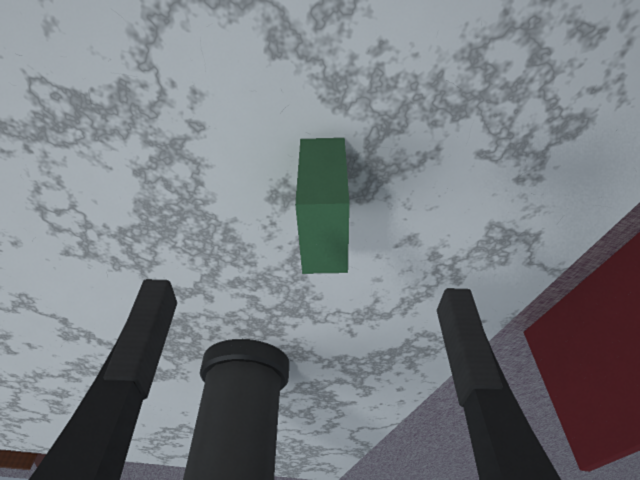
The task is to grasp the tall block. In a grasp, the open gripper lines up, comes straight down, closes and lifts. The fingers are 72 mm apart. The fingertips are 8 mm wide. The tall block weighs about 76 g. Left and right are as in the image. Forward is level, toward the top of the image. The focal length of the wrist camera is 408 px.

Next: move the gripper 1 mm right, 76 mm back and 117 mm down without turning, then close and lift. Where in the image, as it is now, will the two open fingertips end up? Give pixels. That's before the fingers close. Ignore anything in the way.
(258, 218) and (376, 222)

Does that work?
Yes

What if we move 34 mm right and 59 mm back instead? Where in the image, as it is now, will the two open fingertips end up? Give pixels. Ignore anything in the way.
(305, 391) and (498, 396)

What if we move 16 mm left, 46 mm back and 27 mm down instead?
(179, 310) and (361, 315)

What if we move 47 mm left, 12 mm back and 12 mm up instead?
(1, 354) and (268, 361)

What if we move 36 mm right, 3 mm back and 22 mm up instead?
(304, 371) and (605, 378)
